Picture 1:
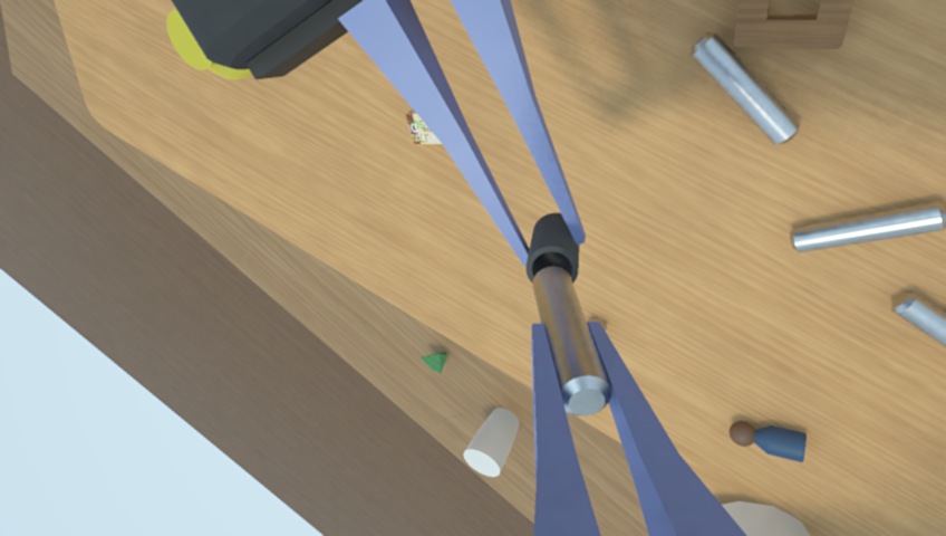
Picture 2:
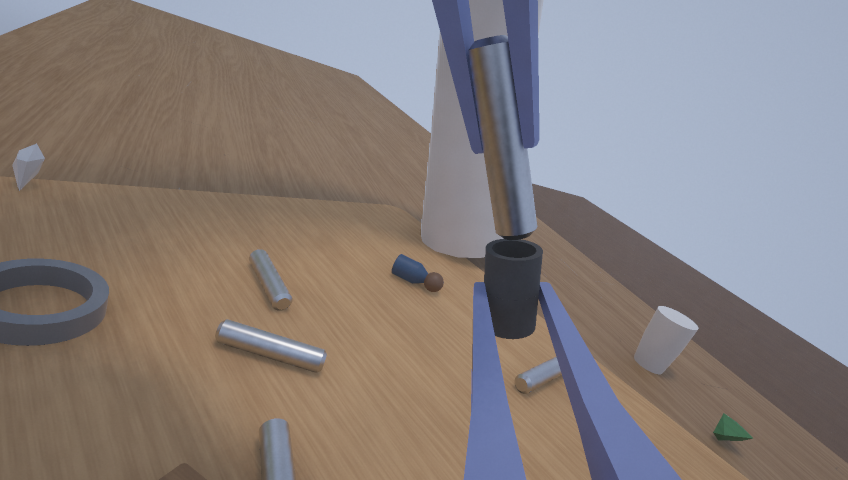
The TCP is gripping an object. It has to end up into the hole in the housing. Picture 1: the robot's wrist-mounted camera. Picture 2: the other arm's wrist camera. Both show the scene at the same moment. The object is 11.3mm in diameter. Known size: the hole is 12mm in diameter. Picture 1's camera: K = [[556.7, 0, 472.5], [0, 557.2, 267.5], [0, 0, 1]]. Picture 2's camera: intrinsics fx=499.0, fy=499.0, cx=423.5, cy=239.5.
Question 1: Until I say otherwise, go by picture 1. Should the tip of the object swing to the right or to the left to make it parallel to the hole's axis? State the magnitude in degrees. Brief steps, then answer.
Tip at [550, 280]
50 mm back along its center line: [585, 398]
If it were straight, that would be at [537, 398]
The difference has a component of 48.2 px to the right
At about 4.73 px/mm, that's 48.2 / 4.73 = 10.2 mm
Its back end leans asin(10.2 / 50) = 12° that way, so its tip points to the left
=> right, 12°
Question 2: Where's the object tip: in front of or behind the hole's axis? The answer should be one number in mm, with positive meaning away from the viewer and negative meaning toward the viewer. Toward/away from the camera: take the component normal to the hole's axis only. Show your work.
Picture 1: tip at [550, 280], hole at [551, 269]
Picture 2: tip at [517, 235], hole at [514, 248]
Let g be the gap along the axis, d the offset away from picture 1's camera, and s the offset to the right in picture 1
s ≈ 0.1 mm
In picture 1 it looks 3.2 mm out along the axis: 0.5 g + 0.87 d = 3.2
In picture 2 it looks 3.7 mm out along the axis: 0.92 g + 0.36 d + 0.14 s = 3.7
Solving: g = 3.3 mm, d = 1.8 mm
=> 1.8
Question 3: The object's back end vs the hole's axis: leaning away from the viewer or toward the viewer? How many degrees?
toward, 1°
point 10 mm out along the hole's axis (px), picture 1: [549, 287]
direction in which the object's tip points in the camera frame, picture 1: [-0.03, -0.48, 0.87]
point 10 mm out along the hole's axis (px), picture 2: [516, 214]
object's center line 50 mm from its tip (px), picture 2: [490, 43]
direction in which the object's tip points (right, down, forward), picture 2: [0.18, 0.94, 0.28]
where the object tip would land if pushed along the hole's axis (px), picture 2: [516, 246]
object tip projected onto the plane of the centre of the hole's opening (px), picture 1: [551, 274]
